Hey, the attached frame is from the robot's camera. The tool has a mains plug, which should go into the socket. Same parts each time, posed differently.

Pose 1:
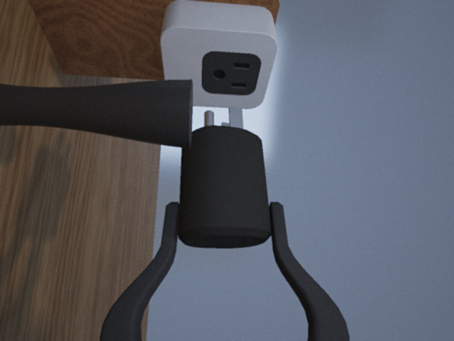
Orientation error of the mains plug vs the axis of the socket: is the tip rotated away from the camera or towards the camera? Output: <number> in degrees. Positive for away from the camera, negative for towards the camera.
-7

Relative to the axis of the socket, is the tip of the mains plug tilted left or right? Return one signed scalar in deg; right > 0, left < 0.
-1

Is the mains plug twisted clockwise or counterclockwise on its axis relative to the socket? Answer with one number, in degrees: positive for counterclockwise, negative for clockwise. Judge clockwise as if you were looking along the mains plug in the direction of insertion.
-11

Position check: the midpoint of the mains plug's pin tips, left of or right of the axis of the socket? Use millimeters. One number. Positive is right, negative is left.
-4.9

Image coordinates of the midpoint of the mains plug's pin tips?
[221, 114]

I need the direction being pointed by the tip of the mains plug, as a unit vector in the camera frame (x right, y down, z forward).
[-0.03, -0.91, 0.42]

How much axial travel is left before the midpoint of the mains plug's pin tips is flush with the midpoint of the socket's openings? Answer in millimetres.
27.4 mm

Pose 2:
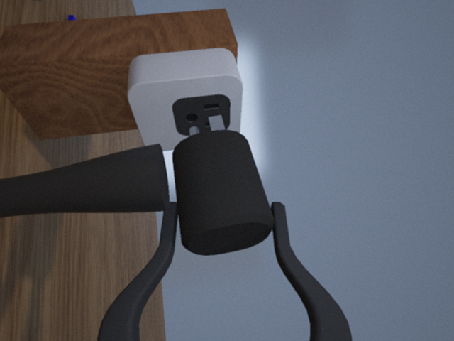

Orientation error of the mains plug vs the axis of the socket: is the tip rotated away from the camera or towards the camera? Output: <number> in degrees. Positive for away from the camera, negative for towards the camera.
0

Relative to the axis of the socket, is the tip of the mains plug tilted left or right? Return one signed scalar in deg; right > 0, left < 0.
-2

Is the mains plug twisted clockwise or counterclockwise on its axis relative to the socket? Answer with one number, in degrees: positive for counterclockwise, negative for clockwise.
+1

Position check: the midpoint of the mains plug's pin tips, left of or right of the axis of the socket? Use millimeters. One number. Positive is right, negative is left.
+0.6

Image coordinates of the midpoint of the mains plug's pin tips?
[205, 127]

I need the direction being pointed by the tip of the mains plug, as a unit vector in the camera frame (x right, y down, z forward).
[-0.19, -0.79, 0.58]

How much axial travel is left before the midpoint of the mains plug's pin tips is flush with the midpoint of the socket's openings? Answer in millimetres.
11.7 mm

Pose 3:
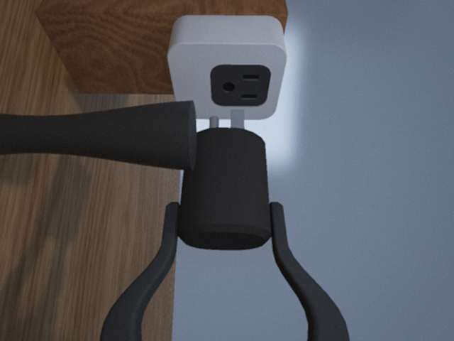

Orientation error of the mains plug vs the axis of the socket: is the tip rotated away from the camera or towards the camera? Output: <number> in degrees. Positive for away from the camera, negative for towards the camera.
-4

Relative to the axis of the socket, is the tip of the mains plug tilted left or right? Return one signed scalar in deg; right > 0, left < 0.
0

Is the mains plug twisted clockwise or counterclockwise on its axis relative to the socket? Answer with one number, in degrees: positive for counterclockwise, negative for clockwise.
0

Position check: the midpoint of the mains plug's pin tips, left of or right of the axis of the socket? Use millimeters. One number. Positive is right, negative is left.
-6.8

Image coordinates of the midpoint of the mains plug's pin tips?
[226, 118]

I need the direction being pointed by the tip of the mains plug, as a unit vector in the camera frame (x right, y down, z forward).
[0.02, -0.87, 0.49]

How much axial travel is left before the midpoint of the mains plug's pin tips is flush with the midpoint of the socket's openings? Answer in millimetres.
19.6 mm

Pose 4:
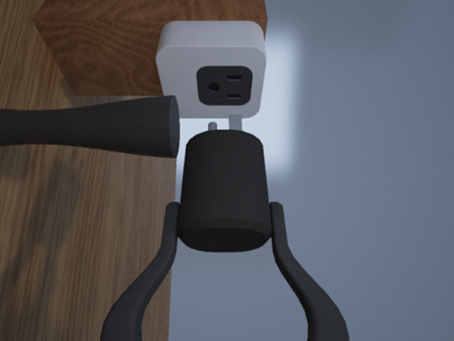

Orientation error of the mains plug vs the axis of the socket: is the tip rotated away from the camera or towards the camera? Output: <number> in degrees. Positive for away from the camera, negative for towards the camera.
0

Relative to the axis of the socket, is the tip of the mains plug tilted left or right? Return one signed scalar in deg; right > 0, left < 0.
0

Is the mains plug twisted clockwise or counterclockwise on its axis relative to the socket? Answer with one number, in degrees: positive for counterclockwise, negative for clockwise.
0

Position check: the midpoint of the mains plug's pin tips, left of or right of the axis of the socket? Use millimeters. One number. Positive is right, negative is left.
0.0

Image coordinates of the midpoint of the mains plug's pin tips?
[224, 124]

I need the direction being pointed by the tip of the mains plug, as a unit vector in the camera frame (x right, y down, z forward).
[0.00, -0.83, 0.56]

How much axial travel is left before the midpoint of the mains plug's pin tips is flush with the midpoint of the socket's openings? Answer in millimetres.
27.6 mm

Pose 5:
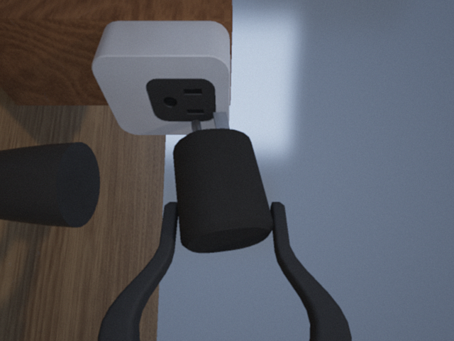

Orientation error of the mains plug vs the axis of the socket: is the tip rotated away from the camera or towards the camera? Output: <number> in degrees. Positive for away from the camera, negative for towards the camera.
+2

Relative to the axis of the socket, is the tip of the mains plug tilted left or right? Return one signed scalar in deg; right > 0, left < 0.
-9

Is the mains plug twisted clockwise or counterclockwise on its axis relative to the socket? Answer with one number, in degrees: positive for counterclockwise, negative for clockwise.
-8

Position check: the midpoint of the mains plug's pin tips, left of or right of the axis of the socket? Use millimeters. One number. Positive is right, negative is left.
+12.3

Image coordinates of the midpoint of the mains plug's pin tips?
[207, 121]

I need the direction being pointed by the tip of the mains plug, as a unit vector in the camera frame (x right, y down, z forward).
[-0.17, -0.84, 0.51]

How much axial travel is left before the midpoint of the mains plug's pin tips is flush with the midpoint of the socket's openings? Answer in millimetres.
1.6 mm

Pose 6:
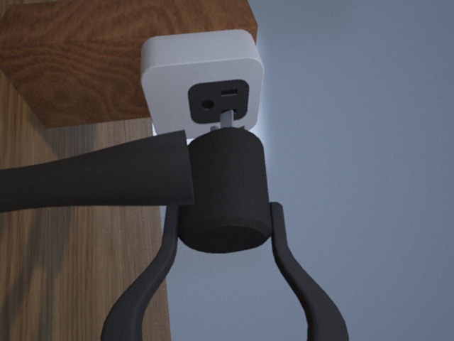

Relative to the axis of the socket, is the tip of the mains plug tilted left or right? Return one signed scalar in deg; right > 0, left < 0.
+9

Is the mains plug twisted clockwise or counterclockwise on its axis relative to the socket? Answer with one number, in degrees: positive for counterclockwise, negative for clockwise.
+31

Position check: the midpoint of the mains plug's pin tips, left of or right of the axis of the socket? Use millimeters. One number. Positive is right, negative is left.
+0.5

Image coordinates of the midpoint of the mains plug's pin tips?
[224, 124]

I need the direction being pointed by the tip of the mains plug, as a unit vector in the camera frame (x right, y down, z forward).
[0.00, -0.83, 0.56]

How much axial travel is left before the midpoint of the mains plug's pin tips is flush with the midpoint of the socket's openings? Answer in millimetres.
9.8 mm

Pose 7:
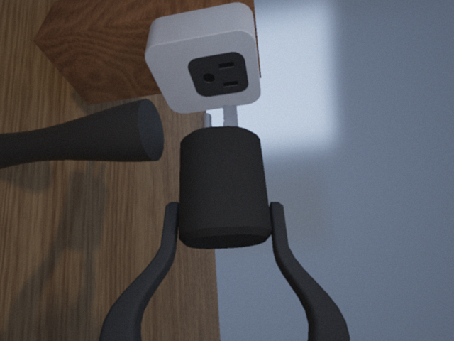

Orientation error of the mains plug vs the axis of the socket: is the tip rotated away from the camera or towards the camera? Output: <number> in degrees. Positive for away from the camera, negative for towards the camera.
-5

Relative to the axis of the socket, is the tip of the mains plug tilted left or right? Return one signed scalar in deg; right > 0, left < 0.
-3

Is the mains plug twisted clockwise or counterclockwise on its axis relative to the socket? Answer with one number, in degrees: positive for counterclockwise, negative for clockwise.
-11

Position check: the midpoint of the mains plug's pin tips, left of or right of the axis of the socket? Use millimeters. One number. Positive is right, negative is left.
-0.2

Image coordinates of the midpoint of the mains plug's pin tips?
[218, 114]

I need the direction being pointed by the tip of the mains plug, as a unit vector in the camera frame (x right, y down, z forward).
[-0.05, -0.90, 0.43]

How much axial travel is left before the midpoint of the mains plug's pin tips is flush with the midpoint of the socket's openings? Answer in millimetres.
29.5 mm

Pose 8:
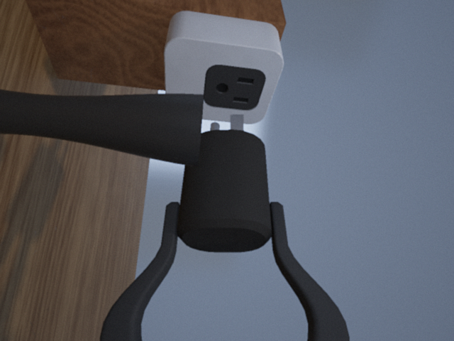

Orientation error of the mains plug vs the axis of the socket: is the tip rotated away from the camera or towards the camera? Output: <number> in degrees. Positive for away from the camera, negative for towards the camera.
0

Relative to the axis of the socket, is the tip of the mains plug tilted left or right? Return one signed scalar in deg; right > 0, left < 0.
+1

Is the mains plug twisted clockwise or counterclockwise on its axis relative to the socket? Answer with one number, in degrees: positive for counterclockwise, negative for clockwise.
+11

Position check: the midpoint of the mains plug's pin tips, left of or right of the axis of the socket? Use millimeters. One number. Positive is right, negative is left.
-3.6

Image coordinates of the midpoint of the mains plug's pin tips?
[226, 124]

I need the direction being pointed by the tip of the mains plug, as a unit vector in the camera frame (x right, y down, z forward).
[0.02, -0.82, 0.57]

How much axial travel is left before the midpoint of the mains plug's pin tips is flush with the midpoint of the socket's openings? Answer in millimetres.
18.3 mm
